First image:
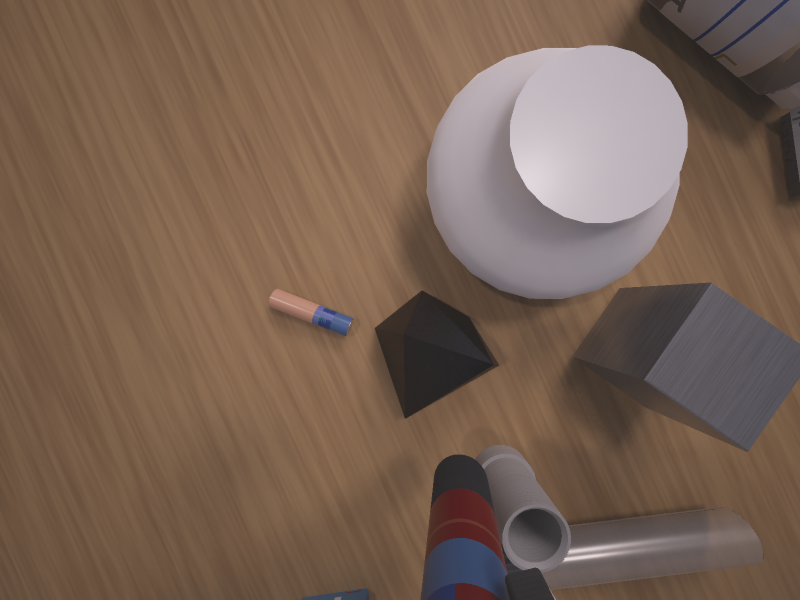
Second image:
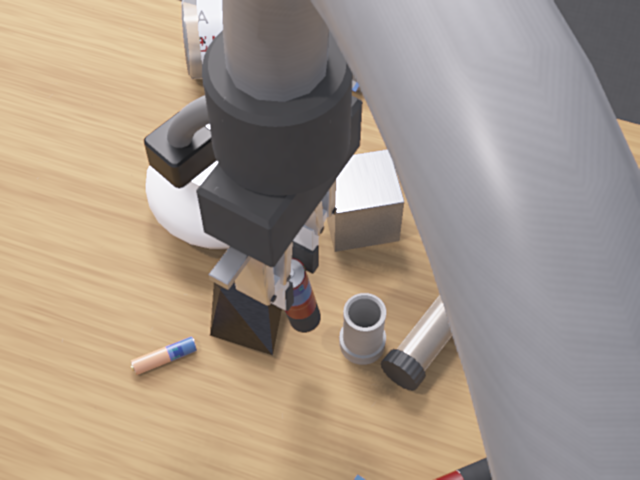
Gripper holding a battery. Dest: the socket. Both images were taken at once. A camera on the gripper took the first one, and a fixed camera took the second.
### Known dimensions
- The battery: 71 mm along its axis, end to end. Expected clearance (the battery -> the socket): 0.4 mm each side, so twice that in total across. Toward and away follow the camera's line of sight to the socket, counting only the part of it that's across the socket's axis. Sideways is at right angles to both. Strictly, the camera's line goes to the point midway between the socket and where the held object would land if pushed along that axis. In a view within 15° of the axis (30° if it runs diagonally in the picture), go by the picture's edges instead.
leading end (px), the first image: (460, 480)
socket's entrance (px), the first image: (536, 538)
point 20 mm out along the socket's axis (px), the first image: (562, 584)
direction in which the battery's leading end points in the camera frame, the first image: [0.15, 0.03, 0.99]
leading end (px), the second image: (305, 317)
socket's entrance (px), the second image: (364, 311)
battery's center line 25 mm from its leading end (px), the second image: (299, 303)
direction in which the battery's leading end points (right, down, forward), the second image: [0.13, 0.44, 0.89]
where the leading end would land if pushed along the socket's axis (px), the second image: (305, 319)
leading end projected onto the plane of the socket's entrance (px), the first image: (459, 478)

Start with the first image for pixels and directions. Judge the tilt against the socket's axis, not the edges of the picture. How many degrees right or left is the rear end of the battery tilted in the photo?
7° left.

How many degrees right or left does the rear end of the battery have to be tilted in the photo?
7° right.

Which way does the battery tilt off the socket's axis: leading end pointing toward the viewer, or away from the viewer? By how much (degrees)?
5° away

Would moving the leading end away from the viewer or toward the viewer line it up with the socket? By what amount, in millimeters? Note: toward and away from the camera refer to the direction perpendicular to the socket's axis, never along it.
34.7 mm away
